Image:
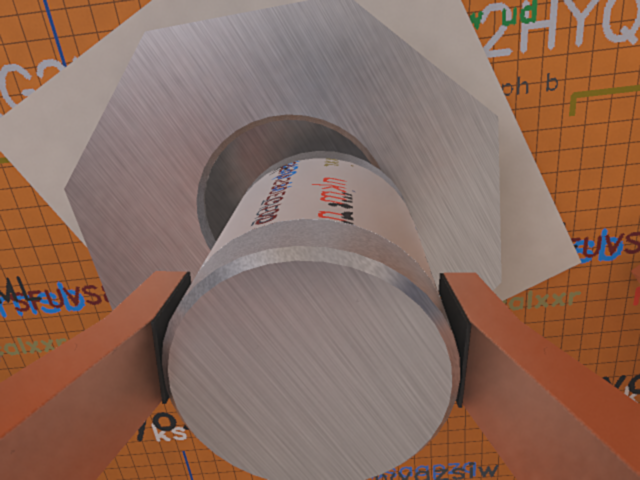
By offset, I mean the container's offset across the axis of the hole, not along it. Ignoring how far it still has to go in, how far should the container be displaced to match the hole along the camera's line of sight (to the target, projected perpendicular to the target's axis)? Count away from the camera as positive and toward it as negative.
-7.4 mm

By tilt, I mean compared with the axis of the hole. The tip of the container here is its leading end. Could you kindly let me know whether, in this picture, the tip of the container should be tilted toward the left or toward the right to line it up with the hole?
The tip should be tilted toward the left.

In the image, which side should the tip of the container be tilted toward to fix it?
Left

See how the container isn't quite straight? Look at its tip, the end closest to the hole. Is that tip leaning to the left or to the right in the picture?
Right

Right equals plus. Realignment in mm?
-11.4 mm

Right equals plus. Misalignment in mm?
11.4 mm
